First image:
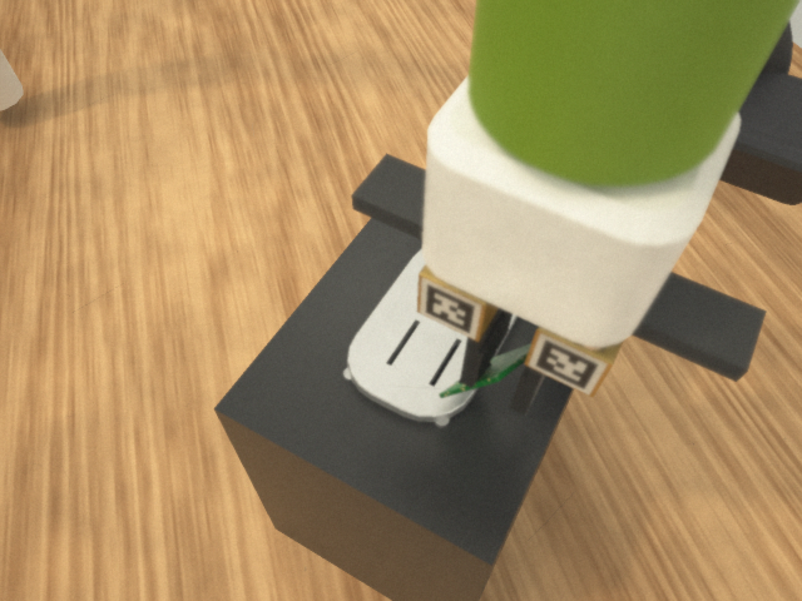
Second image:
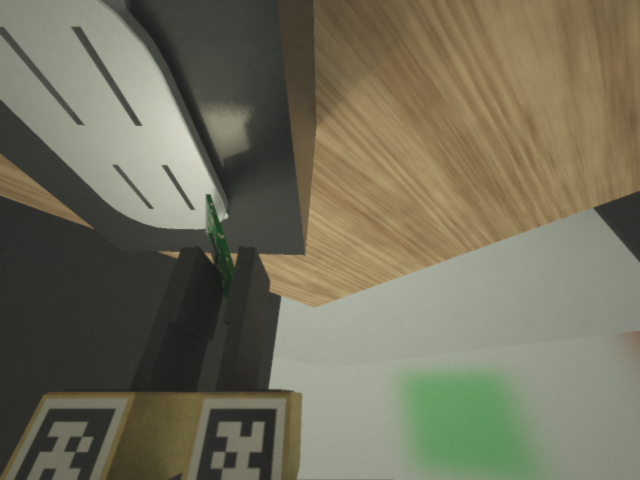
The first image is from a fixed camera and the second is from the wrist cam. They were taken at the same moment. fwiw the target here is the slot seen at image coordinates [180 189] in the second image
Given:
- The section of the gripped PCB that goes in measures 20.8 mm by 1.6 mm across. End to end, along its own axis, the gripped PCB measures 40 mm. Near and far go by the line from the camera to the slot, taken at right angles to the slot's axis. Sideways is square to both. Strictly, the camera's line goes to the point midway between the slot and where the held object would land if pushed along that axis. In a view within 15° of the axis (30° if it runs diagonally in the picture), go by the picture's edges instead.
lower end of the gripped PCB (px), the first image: (462, 379)
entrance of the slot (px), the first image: (445, 361)
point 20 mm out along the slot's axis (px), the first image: (449, 329)
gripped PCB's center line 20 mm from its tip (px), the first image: (490, 370)
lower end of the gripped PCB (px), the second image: (207, 213)
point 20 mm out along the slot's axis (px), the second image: (155, 233)
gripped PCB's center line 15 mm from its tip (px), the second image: (217, 246)
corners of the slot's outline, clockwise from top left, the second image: (161, 164), (167, 165), (195, 210), (190, 209)
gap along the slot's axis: 5.5 mm
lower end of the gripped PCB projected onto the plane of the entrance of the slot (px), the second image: (212, 203)
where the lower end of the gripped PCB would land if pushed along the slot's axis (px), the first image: (461, 387)
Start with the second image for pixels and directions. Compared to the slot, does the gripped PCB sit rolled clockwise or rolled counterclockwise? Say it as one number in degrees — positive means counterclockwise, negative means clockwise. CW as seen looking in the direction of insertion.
-22
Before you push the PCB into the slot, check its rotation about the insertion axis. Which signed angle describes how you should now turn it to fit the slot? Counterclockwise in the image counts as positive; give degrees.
+22°
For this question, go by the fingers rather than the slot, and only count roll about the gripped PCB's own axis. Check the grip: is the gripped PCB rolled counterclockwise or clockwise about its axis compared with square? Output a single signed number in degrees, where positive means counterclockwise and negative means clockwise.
-23
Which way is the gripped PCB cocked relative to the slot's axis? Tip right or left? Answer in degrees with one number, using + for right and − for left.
-26
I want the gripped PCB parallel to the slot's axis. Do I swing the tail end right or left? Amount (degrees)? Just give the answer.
26 degrees left
